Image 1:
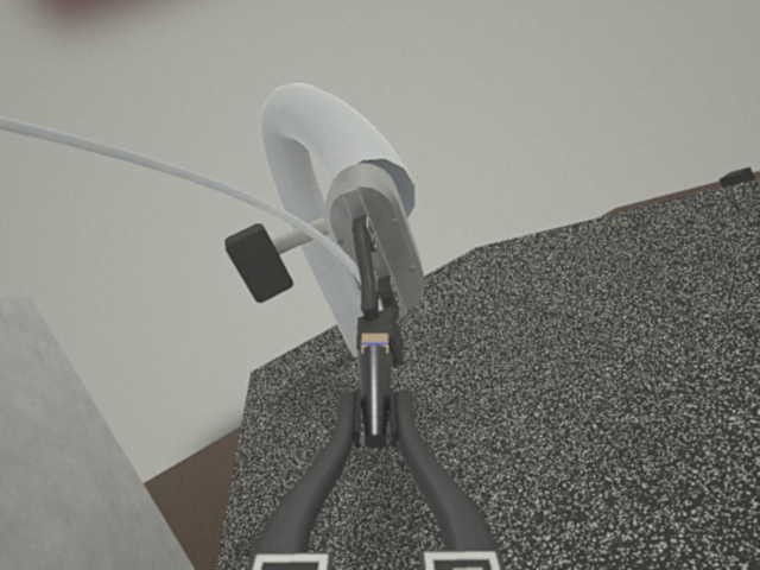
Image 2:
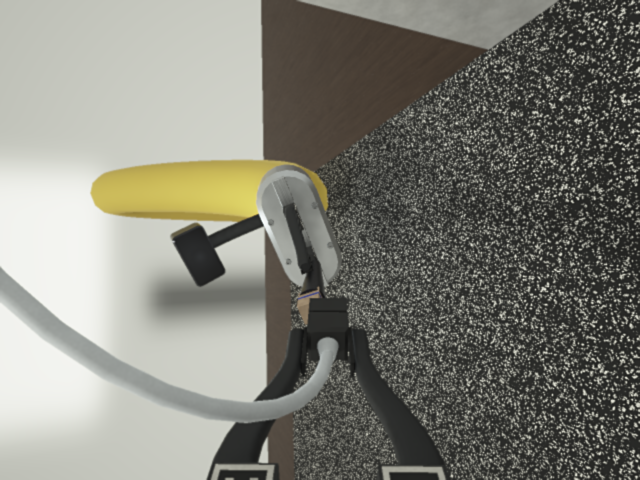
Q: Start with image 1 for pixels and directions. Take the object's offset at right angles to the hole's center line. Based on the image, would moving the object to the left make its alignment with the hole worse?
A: Yes
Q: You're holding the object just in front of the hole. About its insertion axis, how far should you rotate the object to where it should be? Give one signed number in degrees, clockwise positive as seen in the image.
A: -20°
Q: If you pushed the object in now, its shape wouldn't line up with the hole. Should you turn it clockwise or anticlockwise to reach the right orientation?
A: Turn it anticlockwise.
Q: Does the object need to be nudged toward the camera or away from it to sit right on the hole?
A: Away from it
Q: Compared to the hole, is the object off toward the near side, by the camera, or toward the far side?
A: Toward the near side, 7.0 mm.
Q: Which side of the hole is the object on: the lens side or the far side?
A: the lens side
